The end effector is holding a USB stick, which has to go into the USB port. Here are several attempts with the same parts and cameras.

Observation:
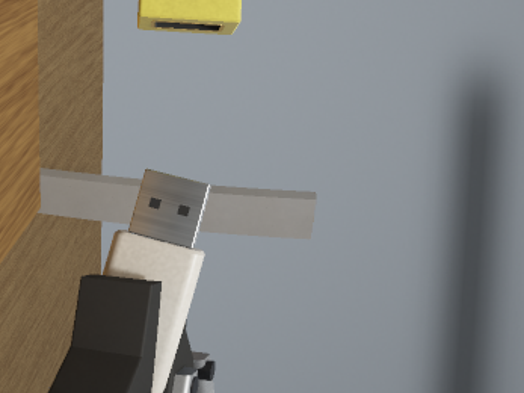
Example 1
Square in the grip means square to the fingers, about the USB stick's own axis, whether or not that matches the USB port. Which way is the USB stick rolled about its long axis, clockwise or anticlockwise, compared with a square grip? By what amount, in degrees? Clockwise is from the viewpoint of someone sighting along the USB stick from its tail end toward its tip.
Clockwise, 9 degrees

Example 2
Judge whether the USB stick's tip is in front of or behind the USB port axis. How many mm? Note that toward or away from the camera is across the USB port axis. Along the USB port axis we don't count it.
In front, 0.1 mm

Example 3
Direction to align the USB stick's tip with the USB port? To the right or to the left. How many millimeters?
0.0 mm

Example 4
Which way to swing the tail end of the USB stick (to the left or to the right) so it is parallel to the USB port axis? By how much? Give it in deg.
Right, 11 degrees

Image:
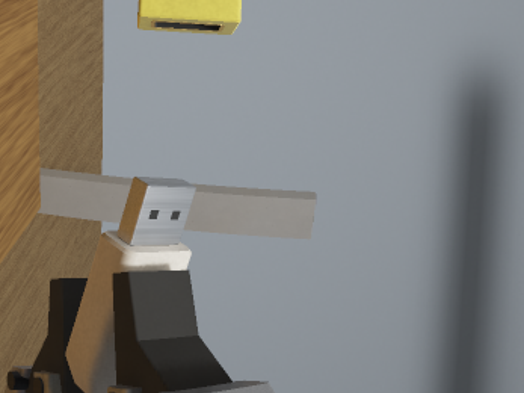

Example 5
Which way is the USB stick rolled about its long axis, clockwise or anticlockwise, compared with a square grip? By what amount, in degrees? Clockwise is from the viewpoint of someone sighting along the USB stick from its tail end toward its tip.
Clockwise, 11 degrees

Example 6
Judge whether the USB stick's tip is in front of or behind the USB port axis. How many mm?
0.0 mm

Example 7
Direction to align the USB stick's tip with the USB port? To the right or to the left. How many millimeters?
Right, 2.3 mm

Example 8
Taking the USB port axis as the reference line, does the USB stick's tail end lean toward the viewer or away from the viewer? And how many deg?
Away, 15 degrees

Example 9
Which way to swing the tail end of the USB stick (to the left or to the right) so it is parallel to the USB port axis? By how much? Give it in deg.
Right, 12 degrees

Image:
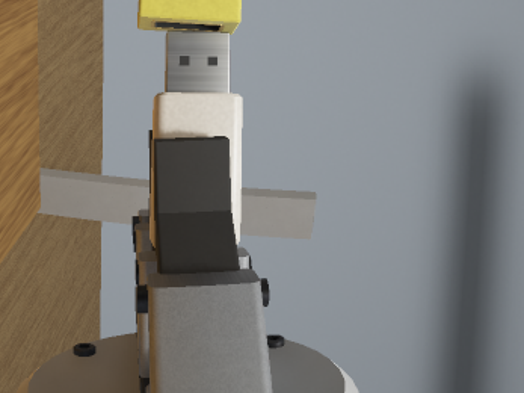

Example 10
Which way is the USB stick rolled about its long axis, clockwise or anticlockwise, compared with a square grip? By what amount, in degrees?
0 degrees

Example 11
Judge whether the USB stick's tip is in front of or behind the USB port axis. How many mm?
Behind, 2.5 mm

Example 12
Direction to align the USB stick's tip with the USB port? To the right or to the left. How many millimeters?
Left, 2.0 mm

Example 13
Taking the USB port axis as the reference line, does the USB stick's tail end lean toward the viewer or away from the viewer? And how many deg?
Away, 1 degree

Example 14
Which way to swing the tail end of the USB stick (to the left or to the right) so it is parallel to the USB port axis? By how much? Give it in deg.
Left, 2 degrees

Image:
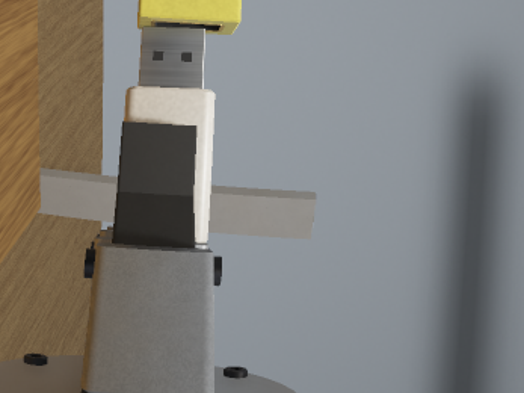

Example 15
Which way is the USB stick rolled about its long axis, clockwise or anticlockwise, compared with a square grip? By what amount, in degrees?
Anticlockwise, 5 degrees

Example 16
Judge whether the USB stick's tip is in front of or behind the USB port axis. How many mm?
Behind, 0.9 mm

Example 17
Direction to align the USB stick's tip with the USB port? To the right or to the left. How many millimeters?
Right, 2.5 mm

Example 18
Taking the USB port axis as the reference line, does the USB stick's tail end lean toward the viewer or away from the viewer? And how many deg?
Toward, 1 degree

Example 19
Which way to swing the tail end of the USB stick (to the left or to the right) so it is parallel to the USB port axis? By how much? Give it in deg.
0 degrees

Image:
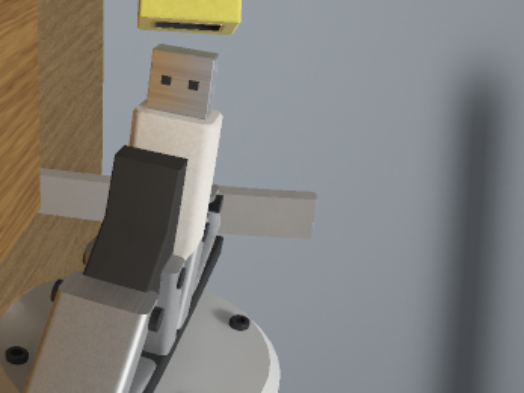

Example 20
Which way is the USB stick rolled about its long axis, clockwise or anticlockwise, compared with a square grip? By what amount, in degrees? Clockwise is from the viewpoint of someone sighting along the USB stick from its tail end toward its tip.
0 degrees

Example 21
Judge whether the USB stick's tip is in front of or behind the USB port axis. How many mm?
0.0 mm

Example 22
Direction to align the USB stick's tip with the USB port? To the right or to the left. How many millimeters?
Left, 0.1 mm

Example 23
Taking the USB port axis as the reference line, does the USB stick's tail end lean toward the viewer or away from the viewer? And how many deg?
Away, 26 degrees

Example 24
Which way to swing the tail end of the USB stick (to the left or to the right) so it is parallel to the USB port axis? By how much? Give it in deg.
Right, 4 degrees

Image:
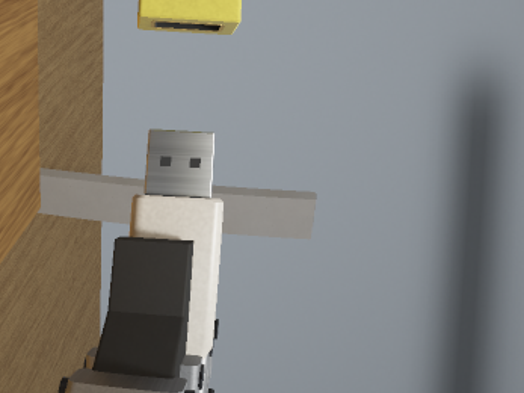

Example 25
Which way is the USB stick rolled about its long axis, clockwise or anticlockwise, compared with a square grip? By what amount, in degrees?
Clockwise, 10 degrees

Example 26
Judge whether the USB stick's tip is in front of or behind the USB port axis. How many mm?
In front, 0.1 mm

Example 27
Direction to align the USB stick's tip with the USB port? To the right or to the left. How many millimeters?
0.0 mm

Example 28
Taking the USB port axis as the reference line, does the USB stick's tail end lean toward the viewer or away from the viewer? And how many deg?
0 degrees

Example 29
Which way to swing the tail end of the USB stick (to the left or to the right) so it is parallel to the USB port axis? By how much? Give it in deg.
0 degrees

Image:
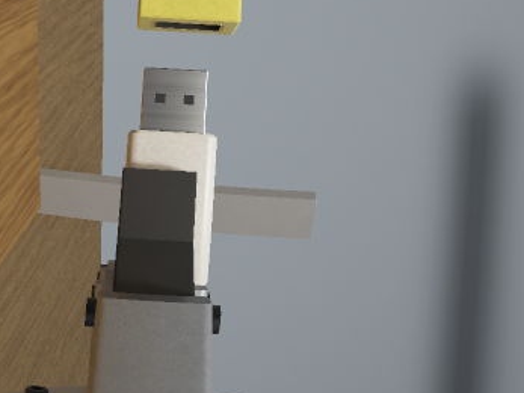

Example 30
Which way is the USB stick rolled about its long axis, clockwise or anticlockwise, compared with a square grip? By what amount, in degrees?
0 degrees

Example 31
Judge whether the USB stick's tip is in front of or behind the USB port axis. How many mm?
Behind, 1.9 mm

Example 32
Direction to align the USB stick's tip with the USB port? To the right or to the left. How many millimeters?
Right, 1.8 mm

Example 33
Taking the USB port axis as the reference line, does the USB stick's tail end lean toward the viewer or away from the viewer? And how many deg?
0 degrees

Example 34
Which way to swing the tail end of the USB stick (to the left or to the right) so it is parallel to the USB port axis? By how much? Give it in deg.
0 degrees

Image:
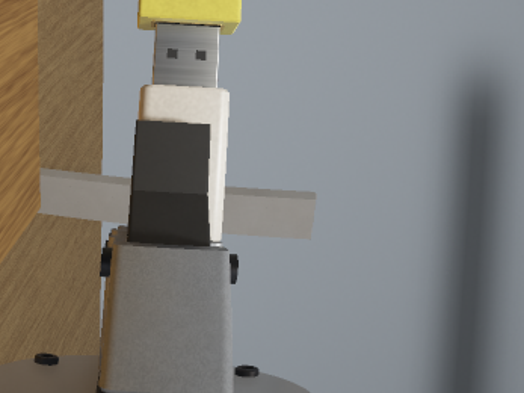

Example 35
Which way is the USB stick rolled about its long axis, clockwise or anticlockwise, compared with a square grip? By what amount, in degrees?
0 degrees

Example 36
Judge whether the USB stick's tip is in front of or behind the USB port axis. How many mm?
0.0 mm

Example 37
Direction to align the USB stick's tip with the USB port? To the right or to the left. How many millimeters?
0.0 mm

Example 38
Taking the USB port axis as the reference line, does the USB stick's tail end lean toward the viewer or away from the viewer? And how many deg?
0 degrees

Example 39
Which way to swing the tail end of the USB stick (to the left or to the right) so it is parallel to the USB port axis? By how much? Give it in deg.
0 degrees
